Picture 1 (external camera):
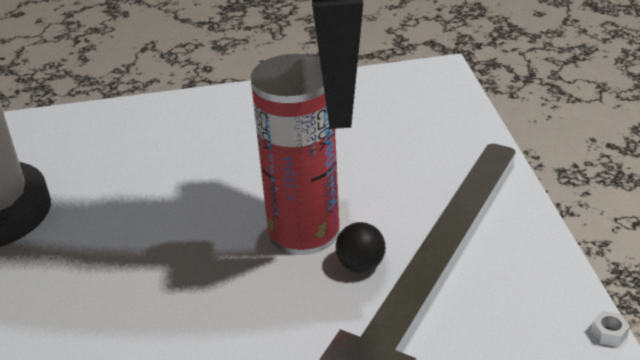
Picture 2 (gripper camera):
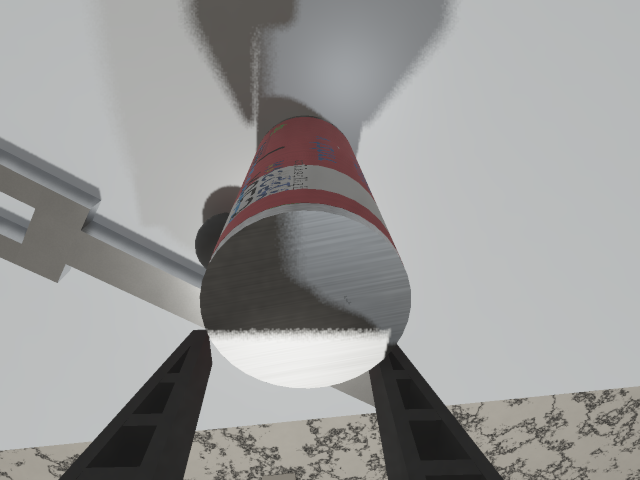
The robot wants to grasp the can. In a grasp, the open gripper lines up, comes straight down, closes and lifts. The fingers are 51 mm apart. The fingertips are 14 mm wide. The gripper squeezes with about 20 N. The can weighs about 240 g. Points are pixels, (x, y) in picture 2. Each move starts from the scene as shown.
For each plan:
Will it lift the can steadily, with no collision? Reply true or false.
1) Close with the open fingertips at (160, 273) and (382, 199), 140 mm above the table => false
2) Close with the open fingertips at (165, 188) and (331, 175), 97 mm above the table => false
